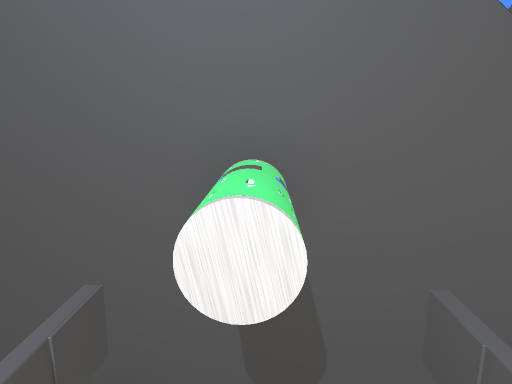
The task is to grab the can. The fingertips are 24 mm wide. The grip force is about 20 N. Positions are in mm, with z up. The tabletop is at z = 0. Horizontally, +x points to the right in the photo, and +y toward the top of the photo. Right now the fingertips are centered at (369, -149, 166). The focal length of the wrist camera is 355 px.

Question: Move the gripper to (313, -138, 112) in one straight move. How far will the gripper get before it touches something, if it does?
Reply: About 47 mm

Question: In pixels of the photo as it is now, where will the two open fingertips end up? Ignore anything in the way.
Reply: (34, 230) and (248, 233)

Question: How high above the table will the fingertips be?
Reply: 112 mm
